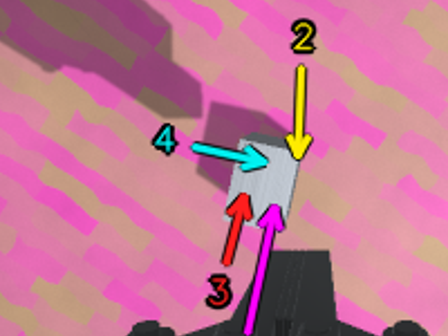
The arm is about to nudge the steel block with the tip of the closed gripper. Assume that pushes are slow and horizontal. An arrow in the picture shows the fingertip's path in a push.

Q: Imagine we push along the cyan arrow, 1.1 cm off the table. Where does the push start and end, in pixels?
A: From [195, 147] to [263, 162]

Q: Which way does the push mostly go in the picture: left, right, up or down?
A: right

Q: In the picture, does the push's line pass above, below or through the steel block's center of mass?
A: Above it

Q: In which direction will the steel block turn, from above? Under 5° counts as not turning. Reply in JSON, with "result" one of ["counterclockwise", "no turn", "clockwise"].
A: {"result": "clockwise"}
